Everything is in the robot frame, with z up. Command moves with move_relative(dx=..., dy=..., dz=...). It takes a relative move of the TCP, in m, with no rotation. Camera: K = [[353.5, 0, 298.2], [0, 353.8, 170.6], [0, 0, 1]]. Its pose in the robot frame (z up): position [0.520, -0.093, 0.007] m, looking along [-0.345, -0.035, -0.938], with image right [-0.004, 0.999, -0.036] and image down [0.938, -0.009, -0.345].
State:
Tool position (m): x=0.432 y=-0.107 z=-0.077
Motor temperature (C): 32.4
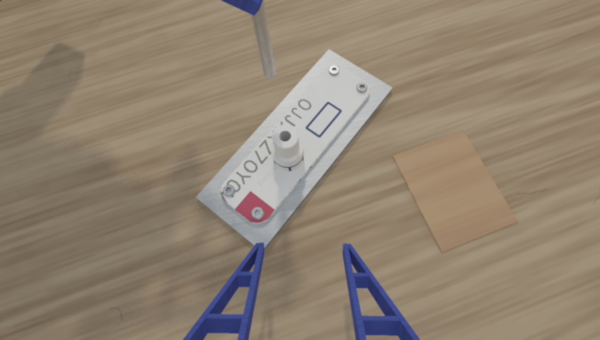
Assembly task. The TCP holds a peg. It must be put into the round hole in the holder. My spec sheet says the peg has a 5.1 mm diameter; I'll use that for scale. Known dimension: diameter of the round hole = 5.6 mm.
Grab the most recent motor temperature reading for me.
32.4 C
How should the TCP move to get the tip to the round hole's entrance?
move_relative(dx=0.018, dy=0.005, dz=-0.023)
